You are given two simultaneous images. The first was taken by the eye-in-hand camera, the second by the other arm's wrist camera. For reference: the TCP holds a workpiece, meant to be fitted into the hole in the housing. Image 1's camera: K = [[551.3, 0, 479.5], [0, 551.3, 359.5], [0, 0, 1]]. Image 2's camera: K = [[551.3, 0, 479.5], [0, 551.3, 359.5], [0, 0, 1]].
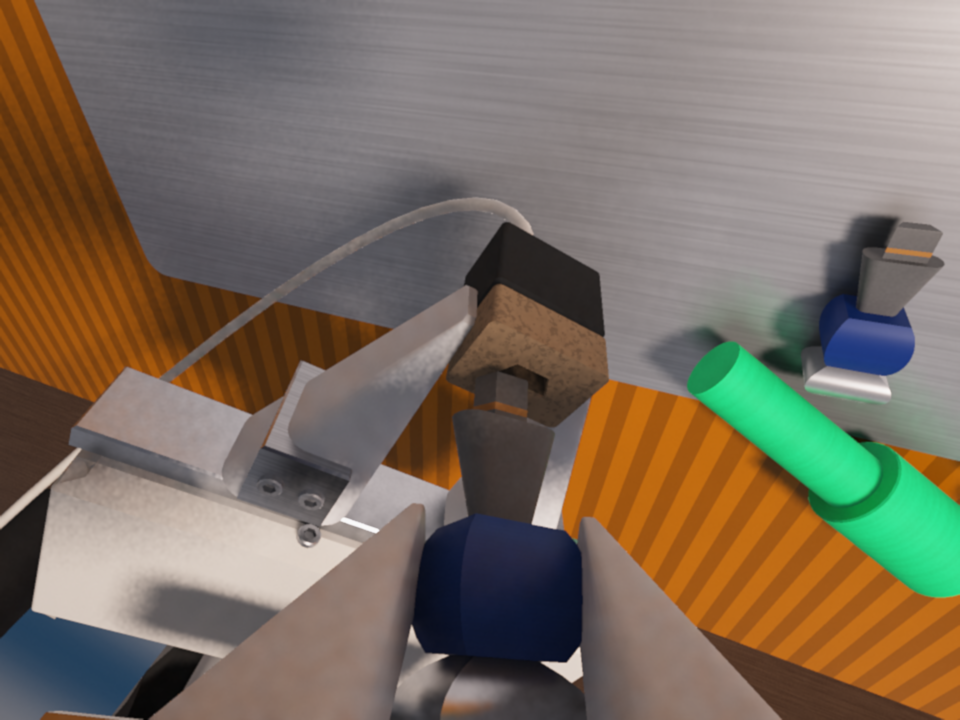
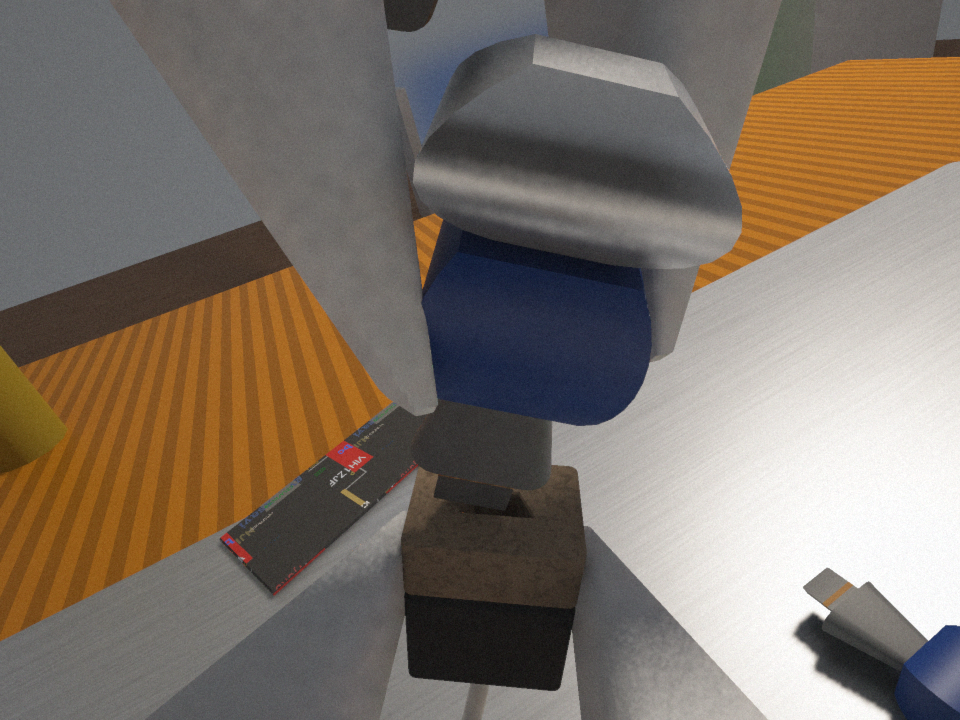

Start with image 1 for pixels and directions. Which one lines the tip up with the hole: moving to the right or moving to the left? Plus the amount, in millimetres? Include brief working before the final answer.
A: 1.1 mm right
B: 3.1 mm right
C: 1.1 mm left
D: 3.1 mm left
Tip at (506, 380), hole at (525, 379)
Gap along the axis ≈ 1.8 mm
Pushed straight in, it lands at (507, 372)
Its miss has a component of 18.9 px to the left
Scale that way ≈ 6.08 px/mm
Offset = 18.9 / 6.08 = 3.1 mm
So: B

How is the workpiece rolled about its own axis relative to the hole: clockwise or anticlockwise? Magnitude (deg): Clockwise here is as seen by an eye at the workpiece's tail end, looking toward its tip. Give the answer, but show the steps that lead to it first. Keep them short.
Across its tip, its midline runs from (482, 372) to (530, 387)
Matched to the hole, that would run from (482, 372) to (530, 387)
So it's rolled about 0°
So: 0°

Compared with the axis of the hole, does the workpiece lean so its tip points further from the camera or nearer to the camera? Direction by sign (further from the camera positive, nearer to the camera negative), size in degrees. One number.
-16

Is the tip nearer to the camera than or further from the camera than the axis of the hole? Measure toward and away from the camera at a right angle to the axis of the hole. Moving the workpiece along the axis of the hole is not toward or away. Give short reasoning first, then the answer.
Image 1: tip at (506, 380), hole at (525, 379)
Image 2: tip at (470, 492), hole at (496, 502)
Let g be the gap along the axis, d the offset away from image 1's camera, and s the offset to the right in image 1
s ≈ -3.1 mm
In image 1 it looks 0.3 mm out along the axis: 0.73 g + 0.68 d + 0.02 s = 0.3
In image 2 it looks 1.0 mm out along the axis: 0.7 g - 0.62 d + 0.35 s = 1.0
Solving: g = 1.8 mm, d = -1.4 mm
So: Nearer

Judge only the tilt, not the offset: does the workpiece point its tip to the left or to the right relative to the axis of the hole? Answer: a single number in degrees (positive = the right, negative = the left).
-2

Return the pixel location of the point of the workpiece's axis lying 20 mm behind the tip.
(501, 503)

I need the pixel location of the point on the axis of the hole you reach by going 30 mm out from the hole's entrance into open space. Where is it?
(516, 551)

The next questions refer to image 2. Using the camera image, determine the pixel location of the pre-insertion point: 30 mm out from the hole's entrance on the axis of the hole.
(510, 293)

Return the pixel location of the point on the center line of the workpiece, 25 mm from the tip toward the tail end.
(512, 357)

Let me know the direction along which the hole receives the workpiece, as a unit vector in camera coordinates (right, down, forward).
[-0.03, 0.86, 0.51]

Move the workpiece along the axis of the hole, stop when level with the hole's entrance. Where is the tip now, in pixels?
(470, 502)
